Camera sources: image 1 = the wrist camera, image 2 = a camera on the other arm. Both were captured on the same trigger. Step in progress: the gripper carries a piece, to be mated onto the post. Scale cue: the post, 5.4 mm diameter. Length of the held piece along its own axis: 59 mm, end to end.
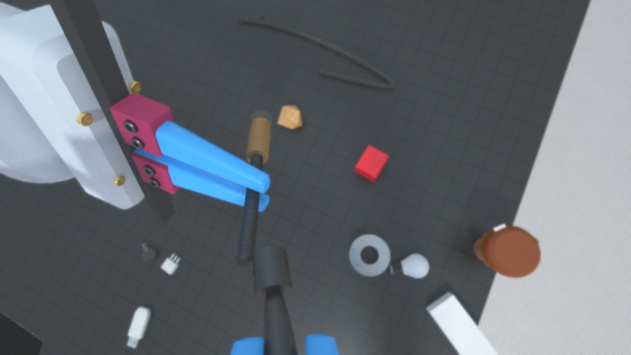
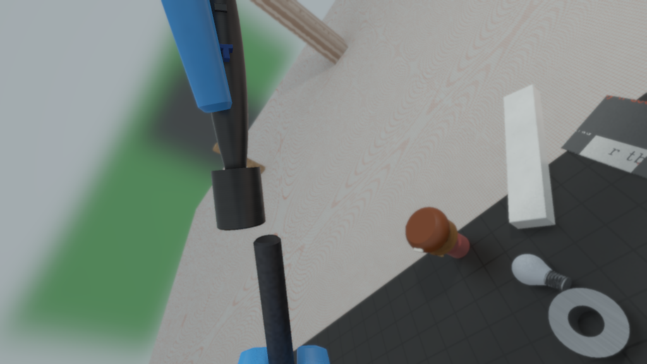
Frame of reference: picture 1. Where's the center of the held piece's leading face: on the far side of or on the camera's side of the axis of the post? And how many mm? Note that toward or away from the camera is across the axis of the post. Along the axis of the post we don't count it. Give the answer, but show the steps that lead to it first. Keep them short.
Picture 1: leading end at [269, 254], post at [244, 262]
Picture 2: leading end at [242, 225], post at [266, 238]
Let g be the gap along the axis, d the offset away from picture 1's camera, and s the offset to the right in picture 1
s ≈ 7.3 mm
In picture 1 it looks -2.6 mm out along the axis: 0.86 g + 0.51 d - 0.02 s = -2.6
In picture 2 it looks -4.9 mm across the axis (right is positive): 0.99 d + 0.16 s = -4.9
Solving: g = 0.8 mm, d = -6.1 mm
Answer: 6.1 mm to the camera's side

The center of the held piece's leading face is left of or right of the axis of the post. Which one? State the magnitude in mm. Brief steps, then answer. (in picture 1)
Leading end at [269, 254], post at [244, 262]
Gap along the axis ≈ 0.8 mm
Pushed straight on, it lands at [269, 252]
Its miss has a component of 24.2 px right
Scale that way ≈ 3.31 px/mm
Offset = 24.2 / 3.31 = 7.3 mm
Answer: 7.3 mm right
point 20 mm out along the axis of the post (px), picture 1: [236, 330]
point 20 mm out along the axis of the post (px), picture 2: [254, 135]
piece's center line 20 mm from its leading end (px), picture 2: [232, 133]
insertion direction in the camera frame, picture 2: [0.08, 0.98, 0.20]
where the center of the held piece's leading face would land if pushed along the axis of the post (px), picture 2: [242, 228]

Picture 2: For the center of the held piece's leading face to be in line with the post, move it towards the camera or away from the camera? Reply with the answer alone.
towards

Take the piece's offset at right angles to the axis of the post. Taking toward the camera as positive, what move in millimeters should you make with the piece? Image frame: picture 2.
8.4 mm
